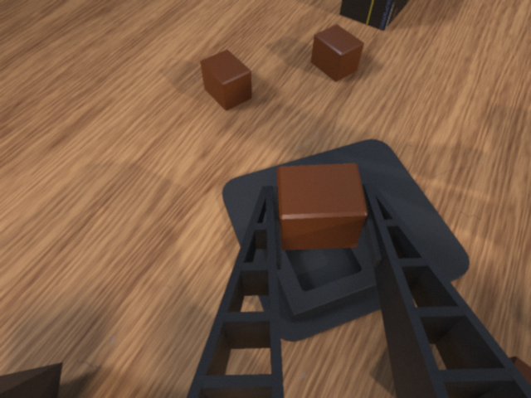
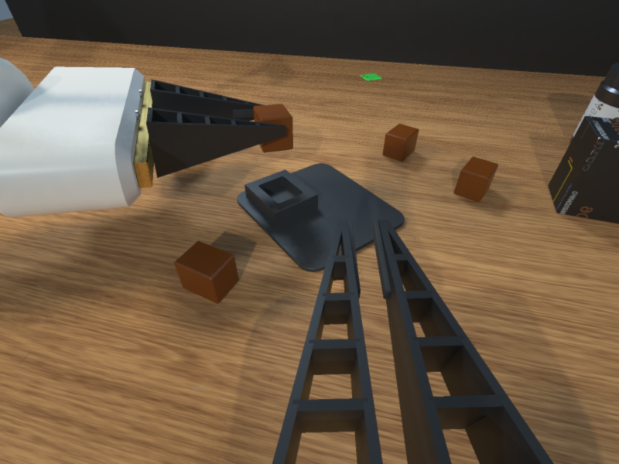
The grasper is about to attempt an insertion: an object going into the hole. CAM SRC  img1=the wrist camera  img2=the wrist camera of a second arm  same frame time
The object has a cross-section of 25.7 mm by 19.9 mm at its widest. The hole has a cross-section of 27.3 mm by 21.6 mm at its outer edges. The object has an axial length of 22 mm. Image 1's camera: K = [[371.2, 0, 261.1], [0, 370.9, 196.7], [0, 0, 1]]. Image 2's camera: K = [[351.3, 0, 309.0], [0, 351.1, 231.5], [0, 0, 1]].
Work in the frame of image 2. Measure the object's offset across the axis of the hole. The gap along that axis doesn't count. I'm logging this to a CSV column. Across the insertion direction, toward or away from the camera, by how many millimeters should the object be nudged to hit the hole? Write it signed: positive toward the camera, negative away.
6.8

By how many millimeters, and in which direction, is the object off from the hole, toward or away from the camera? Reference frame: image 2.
6.8 mm away from the camera

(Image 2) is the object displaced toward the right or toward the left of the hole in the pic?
toward the left

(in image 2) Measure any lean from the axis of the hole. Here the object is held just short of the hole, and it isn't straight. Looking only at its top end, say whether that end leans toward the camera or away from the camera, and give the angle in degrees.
Away from the camera, 4°

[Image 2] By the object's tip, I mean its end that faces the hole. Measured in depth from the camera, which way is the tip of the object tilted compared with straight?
Toward the camera

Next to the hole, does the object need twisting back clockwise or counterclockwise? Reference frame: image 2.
counterclockwise
